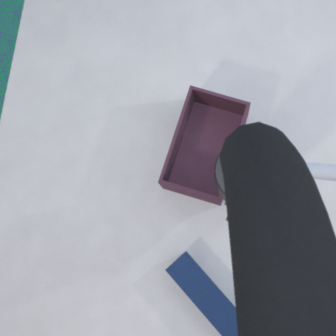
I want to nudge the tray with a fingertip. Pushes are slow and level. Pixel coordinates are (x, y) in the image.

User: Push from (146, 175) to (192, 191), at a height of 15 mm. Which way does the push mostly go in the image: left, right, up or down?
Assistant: right

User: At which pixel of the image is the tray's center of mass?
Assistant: (205, 147)

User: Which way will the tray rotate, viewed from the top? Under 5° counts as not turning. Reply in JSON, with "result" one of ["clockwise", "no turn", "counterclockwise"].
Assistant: {"result": "counterclockwise"}
